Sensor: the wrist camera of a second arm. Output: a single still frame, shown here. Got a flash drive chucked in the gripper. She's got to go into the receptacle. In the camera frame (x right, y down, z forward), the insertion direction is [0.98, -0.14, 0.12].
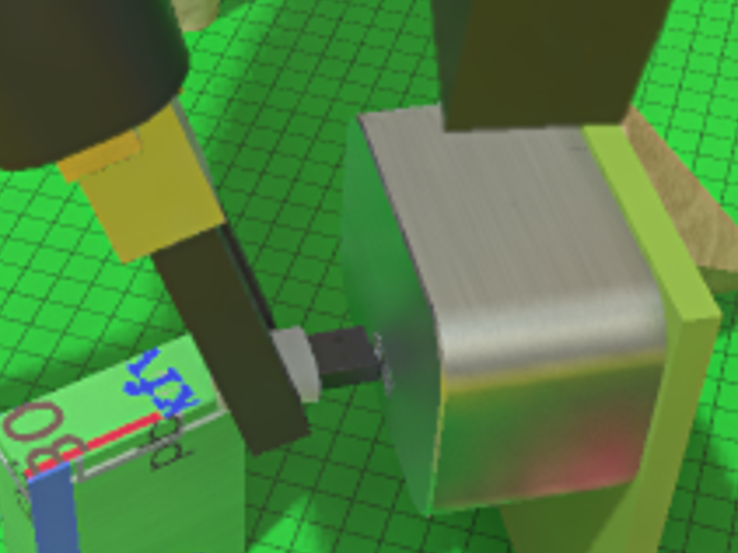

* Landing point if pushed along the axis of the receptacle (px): [378, 351]
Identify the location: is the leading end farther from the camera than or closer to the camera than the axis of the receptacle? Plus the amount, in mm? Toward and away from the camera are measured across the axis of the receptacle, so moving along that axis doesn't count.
Can't tell exactly from this view: somewhere between 4.0 mm closer and 10.0 mm farther. A closer look or another angle would help.
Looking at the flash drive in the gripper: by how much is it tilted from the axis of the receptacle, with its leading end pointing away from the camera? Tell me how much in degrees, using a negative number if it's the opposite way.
-1
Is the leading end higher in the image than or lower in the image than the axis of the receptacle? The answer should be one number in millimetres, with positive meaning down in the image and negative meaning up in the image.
-2.7
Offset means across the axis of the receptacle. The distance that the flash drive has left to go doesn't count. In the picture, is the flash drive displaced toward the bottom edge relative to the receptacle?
No
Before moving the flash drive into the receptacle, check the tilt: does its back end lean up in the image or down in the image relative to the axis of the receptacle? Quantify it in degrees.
2 degrees down
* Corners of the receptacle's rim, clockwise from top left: [375, 332], [391, 380], [389, 398], [373, 350]
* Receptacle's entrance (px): [382, 365]
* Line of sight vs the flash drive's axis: 79 degrees
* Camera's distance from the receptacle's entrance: 33.7 cm
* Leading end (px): [371, 352]
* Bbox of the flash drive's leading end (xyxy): [363, 324, 379, 381]
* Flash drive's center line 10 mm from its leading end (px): [320, 361]
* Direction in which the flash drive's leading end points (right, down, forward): [0.98, -0.17, 0.12]
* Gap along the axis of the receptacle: 1.3 mm
